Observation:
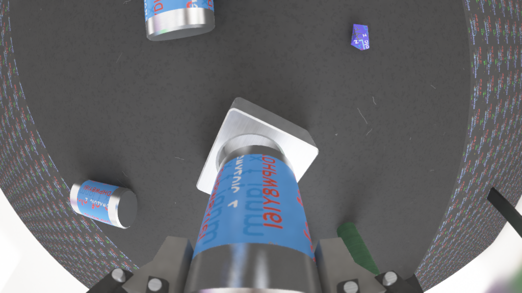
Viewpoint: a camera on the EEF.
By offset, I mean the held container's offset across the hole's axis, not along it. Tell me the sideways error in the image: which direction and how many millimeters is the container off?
Right, 4.1 mm
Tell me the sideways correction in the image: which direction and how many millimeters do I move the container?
Left, 4.1 mm
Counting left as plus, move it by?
4.1 mm
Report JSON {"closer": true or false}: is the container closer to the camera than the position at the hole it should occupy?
{"closer": true}
